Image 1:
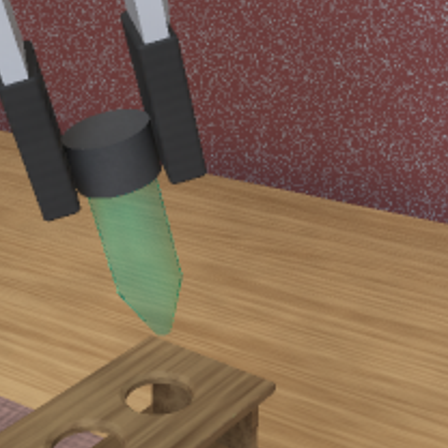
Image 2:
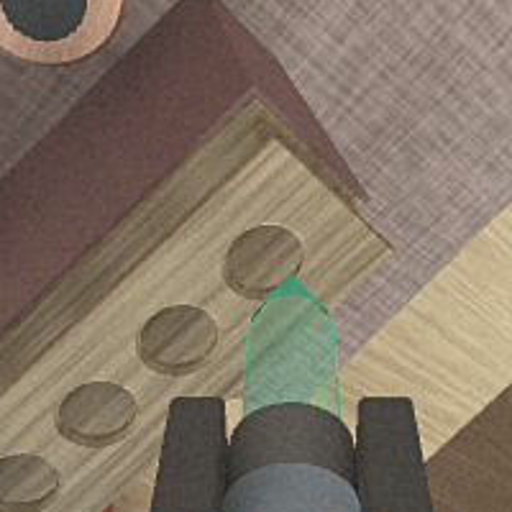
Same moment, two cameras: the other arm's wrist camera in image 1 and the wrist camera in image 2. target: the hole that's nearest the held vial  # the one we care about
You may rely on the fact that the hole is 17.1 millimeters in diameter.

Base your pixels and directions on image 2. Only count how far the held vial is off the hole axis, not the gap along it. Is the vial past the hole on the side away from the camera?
No
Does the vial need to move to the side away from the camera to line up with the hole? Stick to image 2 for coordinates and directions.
Yes
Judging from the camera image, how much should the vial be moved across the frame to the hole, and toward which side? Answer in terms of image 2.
3.4 mm toward the left
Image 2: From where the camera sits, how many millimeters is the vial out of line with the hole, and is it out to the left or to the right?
3.4 mm, to the right
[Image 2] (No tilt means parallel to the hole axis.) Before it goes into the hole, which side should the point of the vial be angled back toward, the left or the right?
It should be angled back toward the left.
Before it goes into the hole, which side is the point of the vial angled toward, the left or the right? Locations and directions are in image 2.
It's angled toward the right.
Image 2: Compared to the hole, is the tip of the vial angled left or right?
Right.
